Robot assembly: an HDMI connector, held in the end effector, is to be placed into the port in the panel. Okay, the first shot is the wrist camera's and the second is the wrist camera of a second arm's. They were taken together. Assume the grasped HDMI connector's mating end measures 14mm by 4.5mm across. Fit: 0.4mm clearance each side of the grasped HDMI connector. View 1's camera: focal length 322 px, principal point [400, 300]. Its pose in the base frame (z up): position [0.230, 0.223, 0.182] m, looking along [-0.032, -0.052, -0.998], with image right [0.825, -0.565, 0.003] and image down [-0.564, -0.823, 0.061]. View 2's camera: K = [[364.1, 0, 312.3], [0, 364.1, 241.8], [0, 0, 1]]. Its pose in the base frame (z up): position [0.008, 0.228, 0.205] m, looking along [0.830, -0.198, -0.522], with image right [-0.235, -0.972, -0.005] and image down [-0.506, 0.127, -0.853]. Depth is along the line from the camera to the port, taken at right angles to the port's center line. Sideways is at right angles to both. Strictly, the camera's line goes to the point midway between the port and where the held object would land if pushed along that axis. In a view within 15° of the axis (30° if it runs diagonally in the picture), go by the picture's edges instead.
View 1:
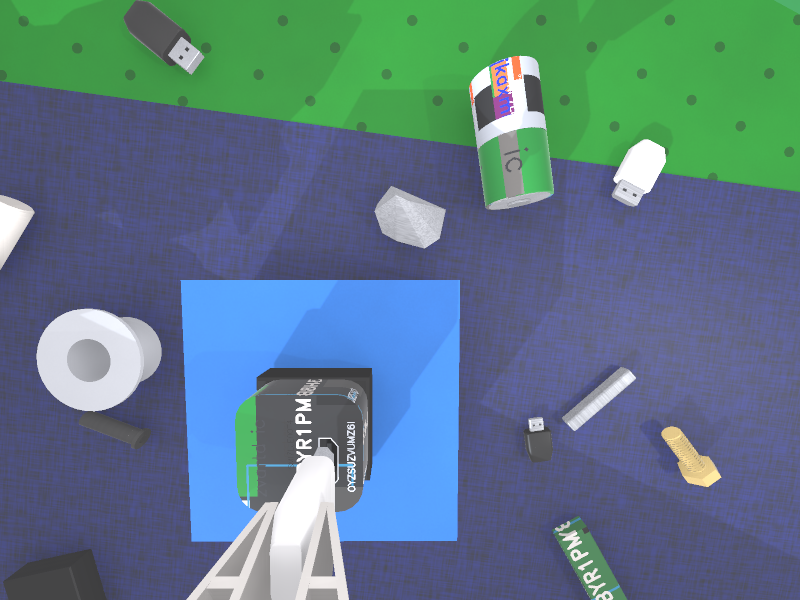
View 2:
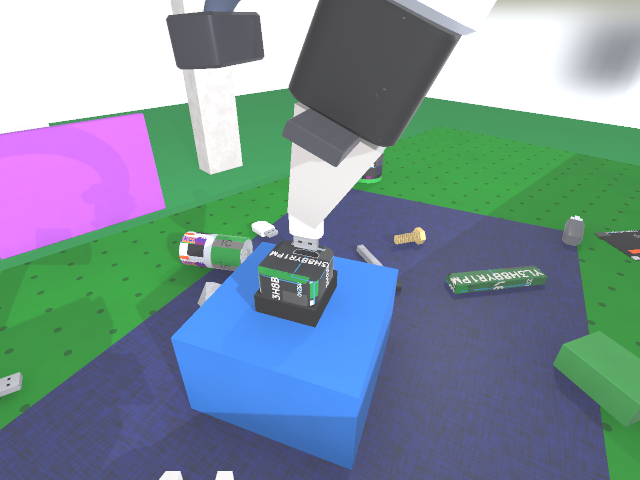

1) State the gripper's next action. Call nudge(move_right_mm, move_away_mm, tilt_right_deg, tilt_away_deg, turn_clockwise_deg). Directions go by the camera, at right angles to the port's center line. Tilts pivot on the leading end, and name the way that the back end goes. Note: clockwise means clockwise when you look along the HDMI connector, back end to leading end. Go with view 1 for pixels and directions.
nudge(-0.1, 0.2, 0, 0, 0)
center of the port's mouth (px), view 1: [328, 462]
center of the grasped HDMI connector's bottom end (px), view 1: [326, 470]
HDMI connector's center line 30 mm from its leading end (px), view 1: [290, 561]
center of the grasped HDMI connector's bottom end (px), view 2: [306, 247]
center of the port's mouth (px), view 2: [306, 253]
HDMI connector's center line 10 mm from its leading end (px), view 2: [306, 232]
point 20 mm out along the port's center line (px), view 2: [306, 222]
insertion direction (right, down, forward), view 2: [0.01, 0.85, 0.52]
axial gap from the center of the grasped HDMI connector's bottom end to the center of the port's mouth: 4 mm
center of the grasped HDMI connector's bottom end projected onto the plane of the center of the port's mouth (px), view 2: [306, 252]
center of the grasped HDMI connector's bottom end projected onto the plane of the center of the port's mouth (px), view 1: [329, 462]
